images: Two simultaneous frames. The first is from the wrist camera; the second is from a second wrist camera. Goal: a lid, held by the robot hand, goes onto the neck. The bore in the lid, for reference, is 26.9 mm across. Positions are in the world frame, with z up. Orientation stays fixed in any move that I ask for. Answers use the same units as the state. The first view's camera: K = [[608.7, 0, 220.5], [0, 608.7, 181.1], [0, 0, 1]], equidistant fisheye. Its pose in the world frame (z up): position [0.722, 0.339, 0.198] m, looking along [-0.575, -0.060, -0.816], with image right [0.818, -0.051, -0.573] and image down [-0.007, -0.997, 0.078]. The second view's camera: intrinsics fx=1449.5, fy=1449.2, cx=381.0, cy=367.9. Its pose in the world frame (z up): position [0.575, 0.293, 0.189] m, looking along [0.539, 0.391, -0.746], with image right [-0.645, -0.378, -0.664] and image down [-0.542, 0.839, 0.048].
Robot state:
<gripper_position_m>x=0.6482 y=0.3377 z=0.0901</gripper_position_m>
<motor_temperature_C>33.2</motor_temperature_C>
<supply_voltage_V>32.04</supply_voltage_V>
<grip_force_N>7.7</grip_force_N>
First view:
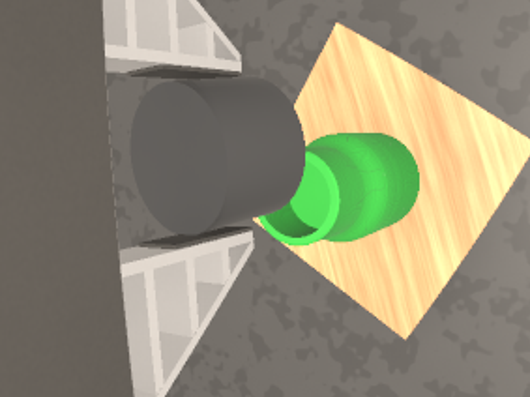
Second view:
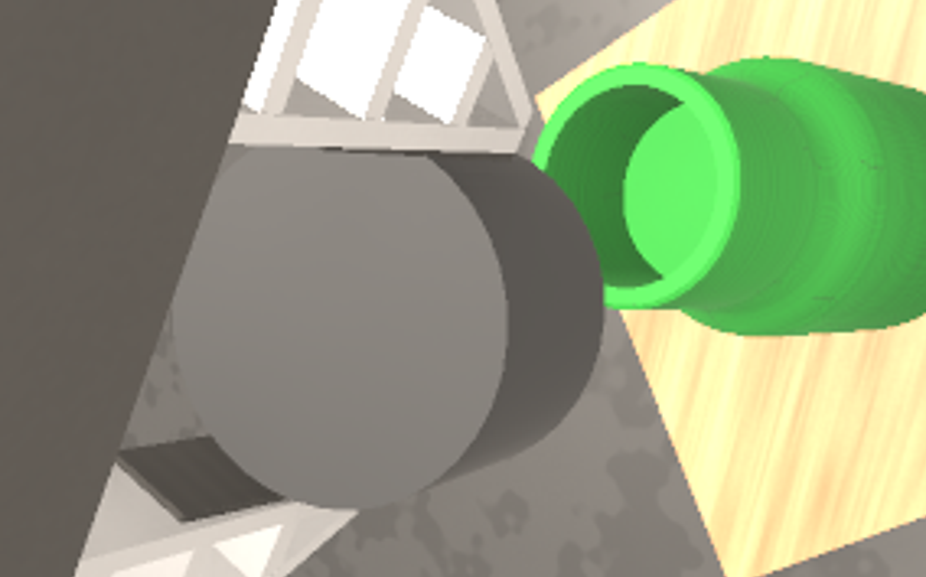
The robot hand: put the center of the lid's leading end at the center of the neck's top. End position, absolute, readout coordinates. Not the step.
x=0.6477 y=0.3239 z=0.0708
